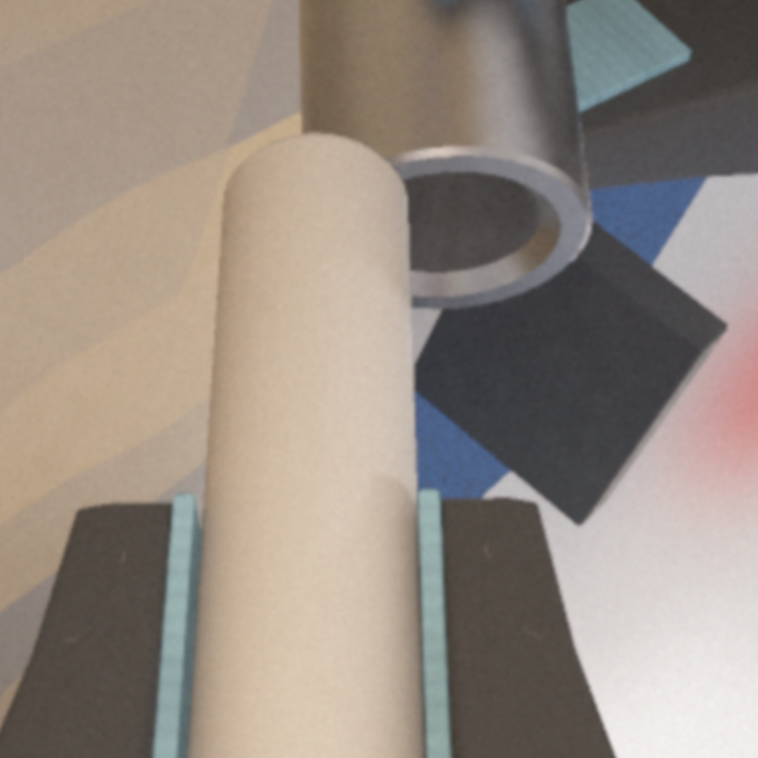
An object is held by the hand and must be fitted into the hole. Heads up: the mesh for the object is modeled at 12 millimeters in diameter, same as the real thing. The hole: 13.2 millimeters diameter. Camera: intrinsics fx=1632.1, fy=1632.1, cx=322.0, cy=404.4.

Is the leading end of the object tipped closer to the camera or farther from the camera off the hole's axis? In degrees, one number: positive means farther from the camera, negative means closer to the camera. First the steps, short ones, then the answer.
If it were straight, the object would be seen about 55° from end-on
It's seen about 44° from end-on
Its rear end leans 55 - 44 = 11° closer to the camera, so its leading end points farther from the camera
Answer: 11

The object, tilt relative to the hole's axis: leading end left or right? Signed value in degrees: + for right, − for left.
1

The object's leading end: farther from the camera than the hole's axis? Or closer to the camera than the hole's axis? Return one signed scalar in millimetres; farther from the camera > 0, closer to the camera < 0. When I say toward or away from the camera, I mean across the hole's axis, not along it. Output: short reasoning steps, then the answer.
Leading end at (315, 194), hole at (447, 238)
Gap along the axis ≈ 1.2 mm
Pushed straight in, it lands at (314, 180)
Its miss has a component of 64.9 px closer to the camera
Scale that way ≈ 8.33 px/mm
Offset = 64.9 / 8.33 = 7.8 mm
Answer: -7.8

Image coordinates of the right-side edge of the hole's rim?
(542, 232)

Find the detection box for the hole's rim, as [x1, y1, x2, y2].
[353, 183, 542, 287]

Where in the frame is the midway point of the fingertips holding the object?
(310, 540)

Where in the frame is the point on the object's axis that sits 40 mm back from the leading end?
(306, 754)

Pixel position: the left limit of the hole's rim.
(353, 243)

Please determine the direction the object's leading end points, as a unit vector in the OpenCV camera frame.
[0.01, -0.79, 0.62]

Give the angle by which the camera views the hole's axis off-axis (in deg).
57°
